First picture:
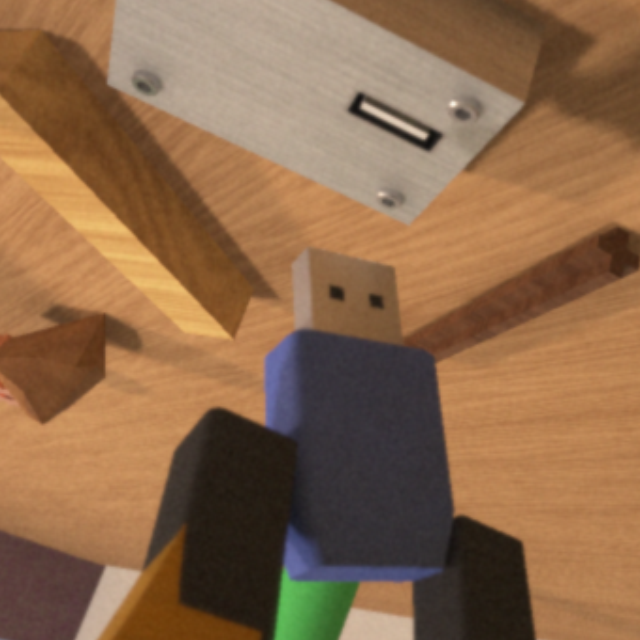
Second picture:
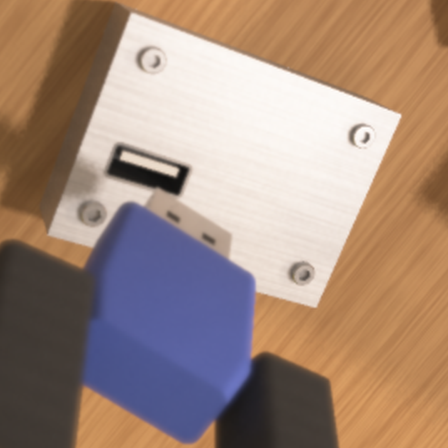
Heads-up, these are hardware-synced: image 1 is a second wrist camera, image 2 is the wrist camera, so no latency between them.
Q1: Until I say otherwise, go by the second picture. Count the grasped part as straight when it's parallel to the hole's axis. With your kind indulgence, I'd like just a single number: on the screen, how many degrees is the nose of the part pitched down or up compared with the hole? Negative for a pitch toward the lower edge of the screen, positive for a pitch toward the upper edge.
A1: +2°
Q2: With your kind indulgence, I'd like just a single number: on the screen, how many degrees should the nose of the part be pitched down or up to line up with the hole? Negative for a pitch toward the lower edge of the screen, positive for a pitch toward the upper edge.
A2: -2°
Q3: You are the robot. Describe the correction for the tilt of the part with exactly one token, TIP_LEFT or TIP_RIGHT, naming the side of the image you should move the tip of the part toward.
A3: TIP_LEFT
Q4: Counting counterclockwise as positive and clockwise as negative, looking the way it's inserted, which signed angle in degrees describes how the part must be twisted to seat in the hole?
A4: 10°
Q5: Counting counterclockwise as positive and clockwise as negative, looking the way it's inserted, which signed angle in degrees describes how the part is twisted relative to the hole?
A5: -10°
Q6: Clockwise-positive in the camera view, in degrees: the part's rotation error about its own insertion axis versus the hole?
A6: 10°
